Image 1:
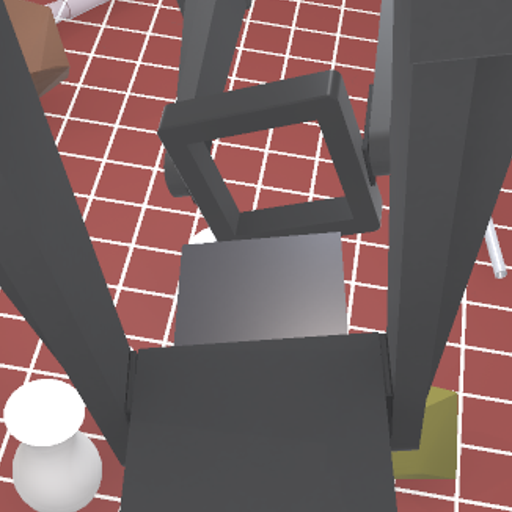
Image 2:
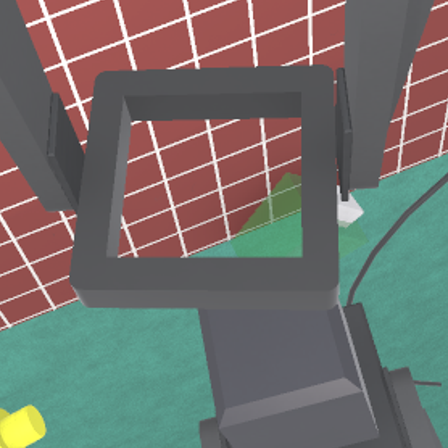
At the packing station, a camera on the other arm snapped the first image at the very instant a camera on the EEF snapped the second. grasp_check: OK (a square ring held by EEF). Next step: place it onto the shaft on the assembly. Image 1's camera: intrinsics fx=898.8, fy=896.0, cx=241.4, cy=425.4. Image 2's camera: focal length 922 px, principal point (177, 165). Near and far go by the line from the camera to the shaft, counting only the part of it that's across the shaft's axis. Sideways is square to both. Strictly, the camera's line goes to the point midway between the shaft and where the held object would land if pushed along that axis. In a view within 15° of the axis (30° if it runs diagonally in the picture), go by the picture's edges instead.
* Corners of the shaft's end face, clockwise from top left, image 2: (205, 302), (315, 271), (344, 377), (225, 408)
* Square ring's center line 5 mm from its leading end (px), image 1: (276, 163)
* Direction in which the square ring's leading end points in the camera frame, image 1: [-0.15, 0.86, -0.48]
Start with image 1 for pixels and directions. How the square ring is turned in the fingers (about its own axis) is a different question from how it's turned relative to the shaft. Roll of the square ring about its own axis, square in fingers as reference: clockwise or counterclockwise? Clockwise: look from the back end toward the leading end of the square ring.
Clockwise
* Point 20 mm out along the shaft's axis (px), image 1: (267, 204)
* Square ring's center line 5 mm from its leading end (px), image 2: (208, 176)
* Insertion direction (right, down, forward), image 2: [0.29, 0.56, 0.77]
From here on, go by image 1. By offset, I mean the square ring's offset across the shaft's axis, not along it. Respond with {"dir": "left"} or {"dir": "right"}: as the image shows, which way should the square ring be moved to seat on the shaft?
{"dir": "left"}
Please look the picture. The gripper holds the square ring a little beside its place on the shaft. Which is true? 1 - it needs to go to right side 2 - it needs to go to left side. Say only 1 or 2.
2
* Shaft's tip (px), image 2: (271, 338)
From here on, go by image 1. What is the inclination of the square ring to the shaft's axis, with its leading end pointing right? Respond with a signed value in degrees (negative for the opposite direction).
-8
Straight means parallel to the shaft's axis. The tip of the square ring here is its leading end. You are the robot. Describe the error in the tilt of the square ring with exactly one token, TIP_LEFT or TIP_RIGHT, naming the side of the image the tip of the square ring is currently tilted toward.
TIP_LEFT
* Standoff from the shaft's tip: 33.6 mm
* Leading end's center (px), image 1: (272, 183)
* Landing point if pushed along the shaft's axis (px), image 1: (273, 313)
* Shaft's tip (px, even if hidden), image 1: (268, 286)
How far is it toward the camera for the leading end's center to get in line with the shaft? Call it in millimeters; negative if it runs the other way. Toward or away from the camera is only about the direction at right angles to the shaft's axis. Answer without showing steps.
6.1
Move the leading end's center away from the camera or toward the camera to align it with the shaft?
Toward
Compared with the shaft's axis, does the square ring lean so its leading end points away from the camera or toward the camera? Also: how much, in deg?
Away, 8°
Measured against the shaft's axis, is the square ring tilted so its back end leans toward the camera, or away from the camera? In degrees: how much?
Toward, 8°
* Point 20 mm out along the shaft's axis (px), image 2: (242, 280)
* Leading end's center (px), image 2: (211, 194)
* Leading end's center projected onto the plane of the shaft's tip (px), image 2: (265, 304)
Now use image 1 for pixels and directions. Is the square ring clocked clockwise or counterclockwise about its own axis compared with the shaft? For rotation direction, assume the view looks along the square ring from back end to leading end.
Clockwise
